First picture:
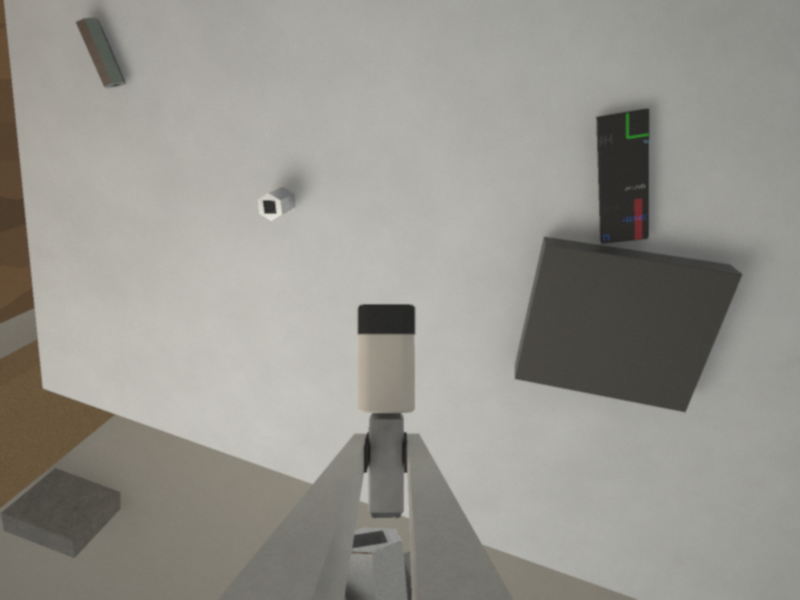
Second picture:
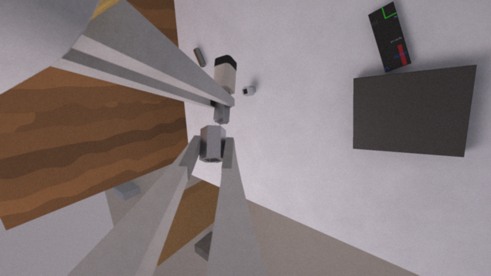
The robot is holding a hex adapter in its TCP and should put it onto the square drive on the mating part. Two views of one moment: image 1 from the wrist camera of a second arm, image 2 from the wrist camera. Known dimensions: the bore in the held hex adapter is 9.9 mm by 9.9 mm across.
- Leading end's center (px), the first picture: (367, 539)
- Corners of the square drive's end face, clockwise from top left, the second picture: (214, 122), (222, 120), (227, 124), (219, 125)
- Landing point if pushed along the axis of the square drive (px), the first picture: (367, 517)
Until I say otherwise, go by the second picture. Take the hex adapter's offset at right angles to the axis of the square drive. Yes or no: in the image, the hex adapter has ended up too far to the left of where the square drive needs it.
Yes
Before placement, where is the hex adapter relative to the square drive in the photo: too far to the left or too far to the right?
It's too far to the left.
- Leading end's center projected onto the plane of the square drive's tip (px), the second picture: (214, 122)
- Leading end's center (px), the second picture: (213, 129)
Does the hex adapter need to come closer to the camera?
Yes.
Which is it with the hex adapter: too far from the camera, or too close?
Too far from the camera, 0.9 mm.
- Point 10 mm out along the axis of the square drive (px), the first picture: (386, 552)
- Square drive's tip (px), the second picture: (221, 123)
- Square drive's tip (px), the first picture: (386, 514)
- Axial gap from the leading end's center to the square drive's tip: 5.5 mm
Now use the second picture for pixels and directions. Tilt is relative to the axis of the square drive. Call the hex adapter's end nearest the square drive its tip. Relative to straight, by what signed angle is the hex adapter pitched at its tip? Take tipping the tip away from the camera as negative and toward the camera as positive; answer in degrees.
-4°
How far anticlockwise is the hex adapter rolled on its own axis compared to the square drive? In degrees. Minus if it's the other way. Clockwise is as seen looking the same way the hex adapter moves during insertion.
-10
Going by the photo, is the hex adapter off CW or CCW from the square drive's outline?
It's off 10° CW.
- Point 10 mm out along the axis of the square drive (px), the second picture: (220, 135)
